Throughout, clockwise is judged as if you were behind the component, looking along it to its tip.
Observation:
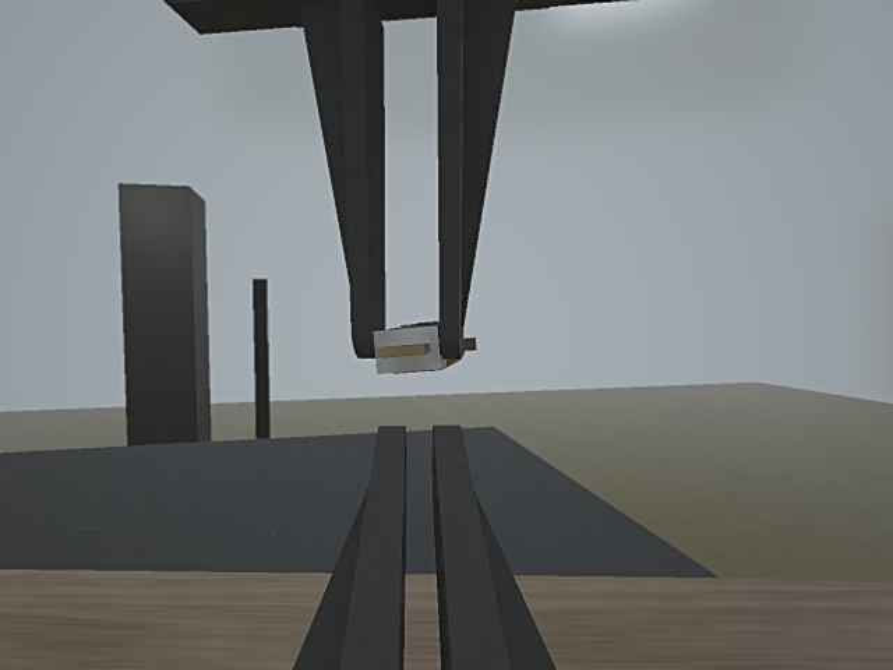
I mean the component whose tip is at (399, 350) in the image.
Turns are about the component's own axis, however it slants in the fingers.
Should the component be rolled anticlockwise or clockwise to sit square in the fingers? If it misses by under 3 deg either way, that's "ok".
Anticlockwise
